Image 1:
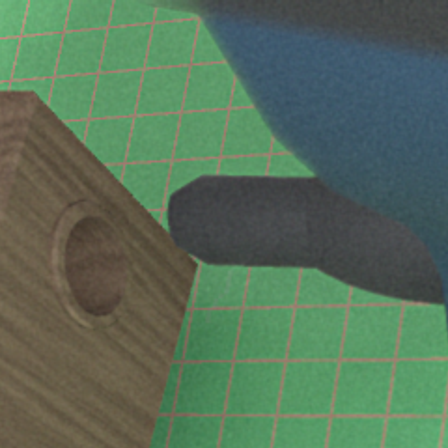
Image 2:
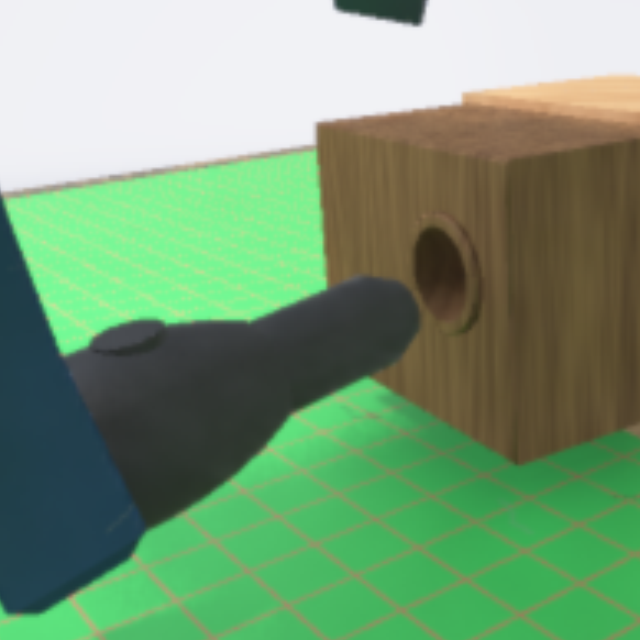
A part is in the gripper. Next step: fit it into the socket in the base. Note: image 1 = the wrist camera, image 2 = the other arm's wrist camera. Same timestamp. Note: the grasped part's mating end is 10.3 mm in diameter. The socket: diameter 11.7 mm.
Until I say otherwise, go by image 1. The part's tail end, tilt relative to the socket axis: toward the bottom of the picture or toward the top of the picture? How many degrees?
up, 0.9°
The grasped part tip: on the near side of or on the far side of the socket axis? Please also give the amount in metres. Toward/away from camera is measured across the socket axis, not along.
far side, 0.004 m
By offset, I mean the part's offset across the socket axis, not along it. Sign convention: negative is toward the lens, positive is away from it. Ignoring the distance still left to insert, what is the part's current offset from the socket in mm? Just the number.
4
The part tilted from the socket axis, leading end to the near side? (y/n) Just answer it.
yes
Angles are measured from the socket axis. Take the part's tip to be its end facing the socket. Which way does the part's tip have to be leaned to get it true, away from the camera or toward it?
Away
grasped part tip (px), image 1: [179, 219]
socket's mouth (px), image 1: [96, 266]
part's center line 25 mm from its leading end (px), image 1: [378, 224]
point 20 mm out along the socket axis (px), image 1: [239, 274]
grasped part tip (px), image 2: [401, 307]
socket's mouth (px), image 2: [439, 274]
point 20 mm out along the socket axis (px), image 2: [286, 308]
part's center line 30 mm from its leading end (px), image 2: [150, 422]
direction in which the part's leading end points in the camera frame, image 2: [0.77, -0.32, 0.55]
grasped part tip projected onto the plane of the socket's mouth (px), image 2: [473, 290]
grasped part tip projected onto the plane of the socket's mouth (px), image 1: [113, 217]
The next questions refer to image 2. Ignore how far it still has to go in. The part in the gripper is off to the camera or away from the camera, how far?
To the camera, 6 mm.
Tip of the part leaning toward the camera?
No
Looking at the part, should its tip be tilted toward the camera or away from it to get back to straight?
toward
